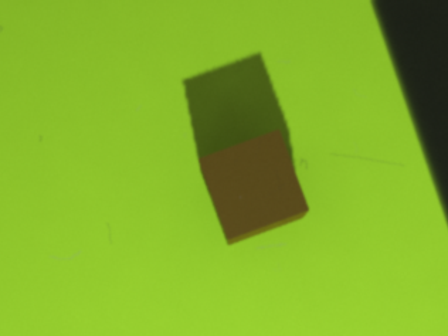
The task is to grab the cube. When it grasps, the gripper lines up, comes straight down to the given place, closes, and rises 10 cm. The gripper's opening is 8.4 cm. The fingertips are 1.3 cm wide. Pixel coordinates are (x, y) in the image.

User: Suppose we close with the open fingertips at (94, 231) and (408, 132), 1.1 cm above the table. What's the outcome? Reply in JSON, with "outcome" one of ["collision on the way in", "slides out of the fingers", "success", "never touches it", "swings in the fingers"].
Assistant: {"outcome": "success"}
